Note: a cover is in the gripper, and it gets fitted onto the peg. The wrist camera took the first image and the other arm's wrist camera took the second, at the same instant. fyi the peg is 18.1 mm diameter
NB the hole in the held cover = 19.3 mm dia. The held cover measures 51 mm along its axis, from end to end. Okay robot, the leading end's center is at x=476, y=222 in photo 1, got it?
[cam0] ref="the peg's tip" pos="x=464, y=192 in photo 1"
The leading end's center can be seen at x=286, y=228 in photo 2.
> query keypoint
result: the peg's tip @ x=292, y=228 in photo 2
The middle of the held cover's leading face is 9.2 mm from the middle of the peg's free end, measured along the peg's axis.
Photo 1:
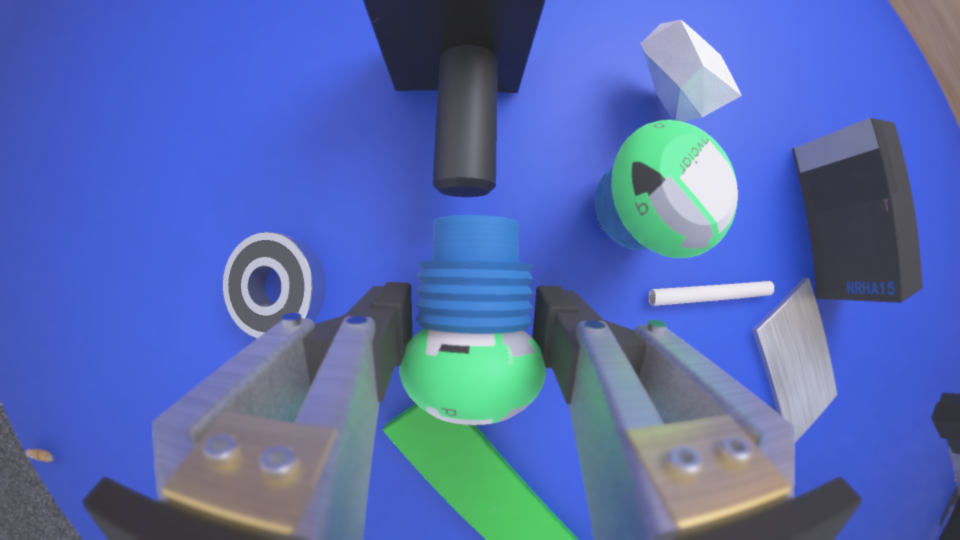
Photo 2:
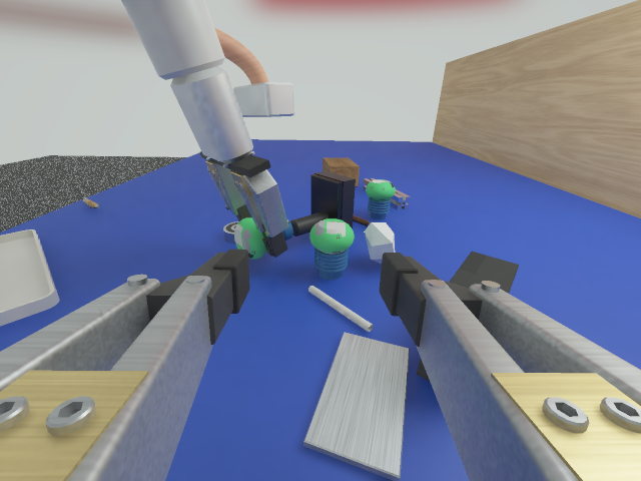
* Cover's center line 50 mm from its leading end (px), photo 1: x=472, y=403
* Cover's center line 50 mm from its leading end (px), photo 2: x=241, y=241
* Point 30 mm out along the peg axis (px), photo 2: x=267, y=236
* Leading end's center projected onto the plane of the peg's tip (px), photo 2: x=294, y=226
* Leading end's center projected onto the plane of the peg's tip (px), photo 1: x=476, y=188

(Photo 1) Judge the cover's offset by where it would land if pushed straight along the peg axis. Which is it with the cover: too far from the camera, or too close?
Too close to the camera, 4.4 mm.

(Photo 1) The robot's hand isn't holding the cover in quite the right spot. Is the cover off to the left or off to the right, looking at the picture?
It's off to the right.

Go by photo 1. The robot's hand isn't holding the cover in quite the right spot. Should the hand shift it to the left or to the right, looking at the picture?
It should shift it to the left.

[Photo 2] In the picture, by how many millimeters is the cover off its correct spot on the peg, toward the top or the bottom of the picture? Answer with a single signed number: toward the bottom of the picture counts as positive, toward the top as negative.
-2.3 mm

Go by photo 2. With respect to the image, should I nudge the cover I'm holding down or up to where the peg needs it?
down
